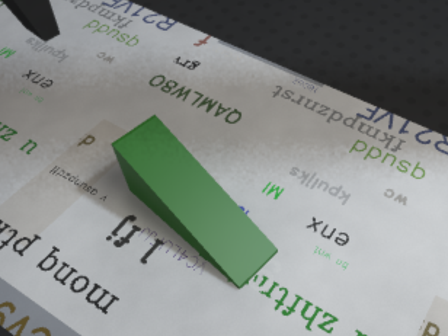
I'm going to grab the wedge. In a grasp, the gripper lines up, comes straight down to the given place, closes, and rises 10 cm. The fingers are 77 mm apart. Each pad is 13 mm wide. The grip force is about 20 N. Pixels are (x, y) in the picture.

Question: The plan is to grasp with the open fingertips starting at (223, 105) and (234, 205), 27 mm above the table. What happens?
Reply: The fingers miss it, and close on air.
